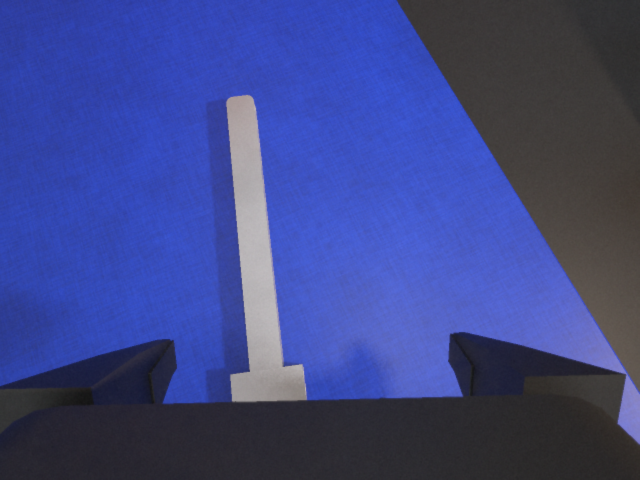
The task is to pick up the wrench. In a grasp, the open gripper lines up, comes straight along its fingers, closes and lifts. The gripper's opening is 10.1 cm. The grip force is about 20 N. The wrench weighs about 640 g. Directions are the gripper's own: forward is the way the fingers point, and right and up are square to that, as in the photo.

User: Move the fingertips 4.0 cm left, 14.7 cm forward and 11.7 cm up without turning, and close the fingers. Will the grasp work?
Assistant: No

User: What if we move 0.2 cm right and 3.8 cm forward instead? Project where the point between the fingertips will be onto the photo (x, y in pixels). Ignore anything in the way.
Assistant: (318, 309)

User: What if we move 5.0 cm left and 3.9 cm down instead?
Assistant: (188, 443)

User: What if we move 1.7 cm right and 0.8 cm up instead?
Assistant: (359, 329)

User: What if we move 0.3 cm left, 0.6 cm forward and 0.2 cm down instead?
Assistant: (303, 347)

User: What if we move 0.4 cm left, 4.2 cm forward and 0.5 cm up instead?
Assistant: (304, 294)

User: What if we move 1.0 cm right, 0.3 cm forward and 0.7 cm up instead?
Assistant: (339, 330)

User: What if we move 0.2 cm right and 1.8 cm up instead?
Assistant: (315, 304)

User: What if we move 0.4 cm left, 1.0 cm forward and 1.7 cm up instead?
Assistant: (299, 298)
